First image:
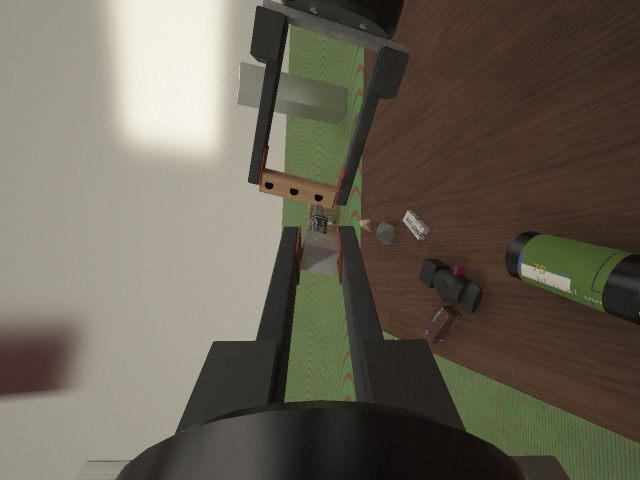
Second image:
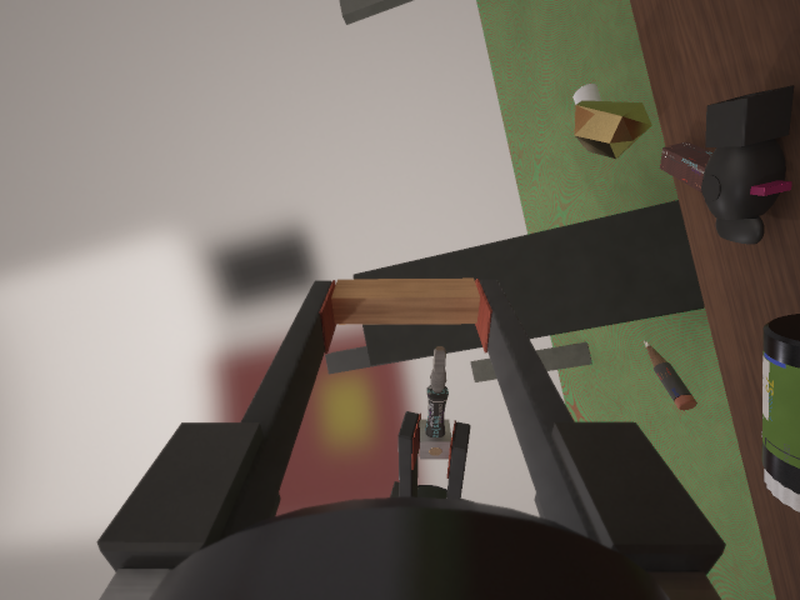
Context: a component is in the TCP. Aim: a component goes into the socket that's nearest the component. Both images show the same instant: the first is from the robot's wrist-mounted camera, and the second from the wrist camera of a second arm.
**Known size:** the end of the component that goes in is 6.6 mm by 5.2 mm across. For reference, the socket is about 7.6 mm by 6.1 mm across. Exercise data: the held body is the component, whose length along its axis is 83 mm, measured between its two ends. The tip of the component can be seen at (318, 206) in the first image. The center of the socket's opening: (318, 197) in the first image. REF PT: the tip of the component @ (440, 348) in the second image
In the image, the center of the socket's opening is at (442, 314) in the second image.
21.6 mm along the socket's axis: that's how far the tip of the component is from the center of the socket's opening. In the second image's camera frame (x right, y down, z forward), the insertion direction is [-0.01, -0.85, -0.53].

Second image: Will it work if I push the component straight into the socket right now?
Yes. It's lined up and straight, so guide it straight in.
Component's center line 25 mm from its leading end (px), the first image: (318, 218)
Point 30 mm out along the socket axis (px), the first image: (318, 210)
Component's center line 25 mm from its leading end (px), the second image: (438, 383)
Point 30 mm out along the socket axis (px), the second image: (439, 360)
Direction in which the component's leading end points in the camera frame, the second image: [-0.01, -0.85, -0.53]
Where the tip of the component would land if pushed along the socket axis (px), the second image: (442, 315)
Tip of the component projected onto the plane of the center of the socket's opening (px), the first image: (318, 197)
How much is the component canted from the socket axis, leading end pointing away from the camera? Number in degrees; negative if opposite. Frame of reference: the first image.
0.2
